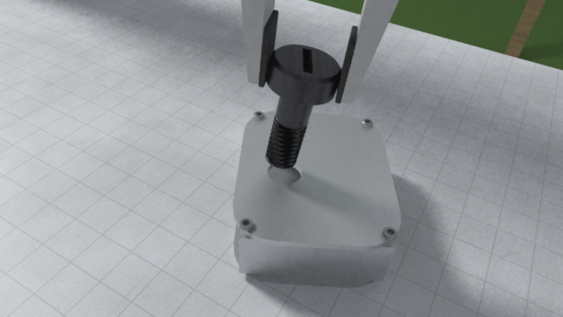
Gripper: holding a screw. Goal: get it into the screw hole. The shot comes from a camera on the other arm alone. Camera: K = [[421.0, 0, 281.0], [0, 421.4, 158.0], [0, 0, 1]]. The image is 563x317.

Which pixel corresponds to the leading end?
(280, 159)

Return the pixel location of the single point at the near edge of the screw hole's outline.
(283, 184)

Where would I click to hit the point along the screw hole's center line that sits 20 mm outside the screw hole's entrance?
(288, 130)

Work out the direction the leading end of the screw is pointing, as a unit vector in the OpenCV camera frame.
[-0.20, 0.74, 0.64]

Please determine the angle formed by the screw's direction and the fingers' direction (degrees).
5°

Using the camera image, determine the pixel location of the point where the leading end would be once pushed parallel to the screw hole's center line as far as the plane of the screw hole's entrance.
(279, 172)

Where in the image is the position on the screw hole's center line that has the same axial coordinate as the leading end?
(285, 159)

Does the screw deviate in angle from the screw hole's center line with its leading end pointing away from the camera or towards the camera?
towards

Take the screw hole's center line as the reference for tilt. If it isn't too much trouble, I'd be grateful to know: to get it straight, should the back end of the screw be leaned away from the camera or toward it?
Toward

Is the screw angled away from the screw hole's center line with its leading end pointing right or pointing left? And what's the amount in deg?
left, 8°

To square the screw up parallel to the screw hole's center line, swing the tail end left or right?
left

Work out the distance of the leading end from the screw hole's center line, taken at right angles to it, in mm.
1.9 mm
